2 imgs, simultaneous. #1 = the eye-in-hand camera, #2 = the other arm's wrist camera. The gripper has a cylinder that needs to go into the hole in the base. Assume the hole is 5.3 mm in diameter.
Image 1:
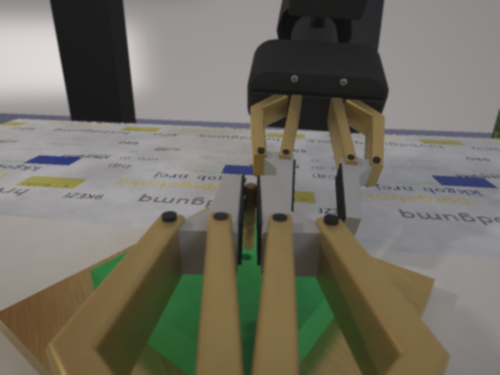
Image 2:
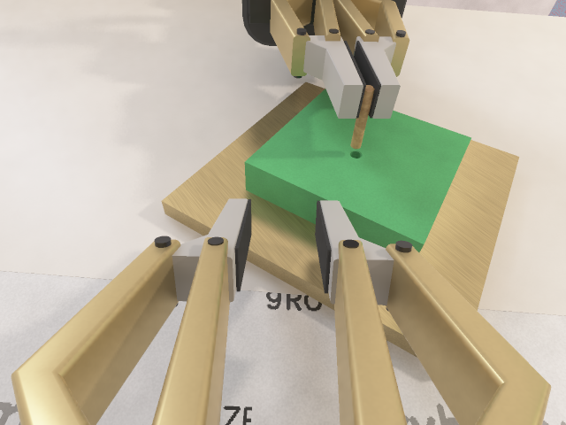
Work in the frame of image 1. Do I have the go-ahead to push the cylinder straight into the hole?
No. Shift the cylinder 1.0 mm left. Then slide it straight in.
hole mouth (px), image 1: [246, 256]
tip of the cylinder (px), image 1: [248, 248]
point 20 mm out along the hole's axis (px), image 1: [246, 215]
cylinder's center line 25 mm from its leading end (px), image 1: [250, 195]
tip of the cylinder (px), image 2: [355, 146]
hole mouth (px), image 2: [355, 154]
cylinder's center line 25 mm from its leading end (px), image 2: [366, 98]
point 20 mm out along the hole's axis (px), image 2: [364, 117]
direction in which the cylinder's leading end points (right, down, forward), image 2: [-0.03, 0.67, 0.74]
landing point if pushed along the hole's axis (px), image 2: [353, 154]
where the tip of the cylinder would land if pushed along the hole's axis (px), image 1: [248, 256]

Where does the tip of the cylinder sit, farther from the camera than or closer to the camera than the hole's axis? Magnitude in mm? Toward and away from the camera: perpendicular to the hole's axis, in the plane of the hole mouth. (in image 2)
closer, 0.4 mm
